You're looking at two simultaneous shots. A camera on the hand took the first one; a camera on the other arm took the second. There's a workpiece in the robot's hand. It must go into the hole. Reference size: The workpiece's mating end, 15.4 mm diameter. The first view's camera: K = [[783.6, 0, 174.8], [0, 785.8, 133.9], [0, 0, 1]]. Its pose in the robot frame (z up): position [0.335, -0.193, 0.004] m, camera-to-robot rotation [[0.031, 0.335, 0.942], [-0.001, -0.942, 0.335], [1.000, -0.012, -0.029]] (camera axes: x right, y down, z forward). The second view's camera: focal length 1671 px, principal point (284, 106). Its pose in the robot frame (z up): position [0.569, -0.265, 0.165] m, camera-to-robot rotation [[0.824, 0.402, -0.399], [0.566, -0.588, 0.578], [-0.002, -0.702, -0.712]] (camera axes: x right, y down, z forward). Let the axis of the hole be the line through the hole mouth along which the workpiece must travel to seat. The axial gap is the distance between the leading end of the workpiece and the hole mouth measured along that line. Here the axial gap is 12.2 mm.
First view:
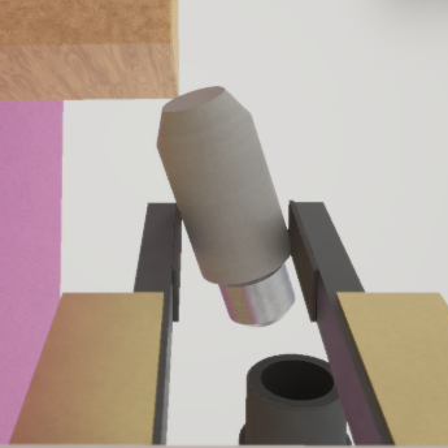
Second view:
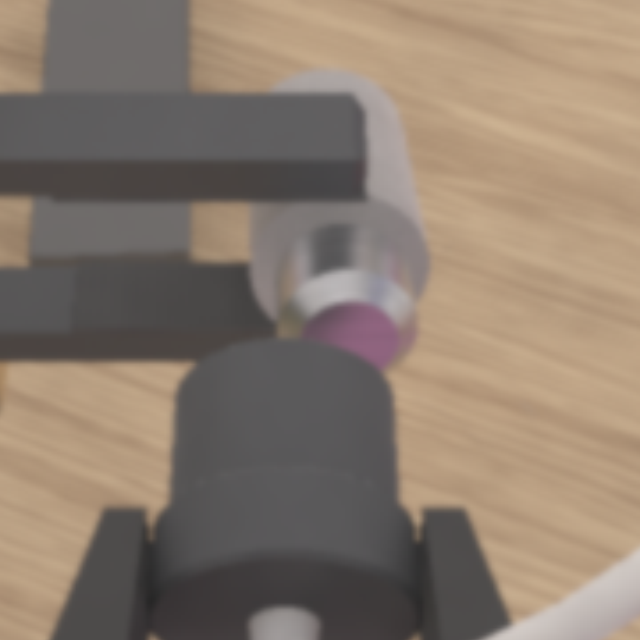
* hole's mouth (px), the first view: (296, 379)
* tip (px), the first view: (264, 313)
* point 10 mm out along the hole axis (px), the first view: (298, 338)
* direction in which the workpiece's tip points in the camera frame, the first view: [0.31, 0.91, 0.28]
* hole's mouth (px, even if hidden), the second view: (284, 401)
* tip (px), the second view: (349, 341)
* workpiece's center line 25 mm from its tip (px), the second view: (334, 218)
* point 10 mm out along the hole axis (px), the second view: (284, 320)
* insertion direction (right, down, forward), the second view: [0.00, 0.72, -0.70]
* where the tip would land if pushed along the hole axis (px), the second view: (352, 438)
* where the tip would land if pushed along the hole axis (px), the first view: (263, 362)
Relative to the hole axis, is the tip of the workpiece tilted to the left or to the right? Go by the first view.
right
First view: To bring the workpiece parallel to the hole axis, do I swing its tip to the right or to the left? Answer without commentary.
left
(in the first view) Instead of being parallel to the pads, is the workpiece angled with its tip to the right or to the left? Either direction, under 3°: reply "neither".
right
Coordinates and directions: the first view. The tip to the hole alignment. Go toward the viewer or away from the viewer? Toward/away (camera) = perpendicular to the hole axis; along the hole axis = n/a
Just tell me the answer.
toward
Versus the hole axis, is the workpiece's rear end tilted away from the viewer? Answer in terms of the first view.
no
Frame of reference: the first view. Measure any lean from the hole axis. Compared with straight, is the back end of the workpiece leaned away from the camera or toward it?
Toward the camera
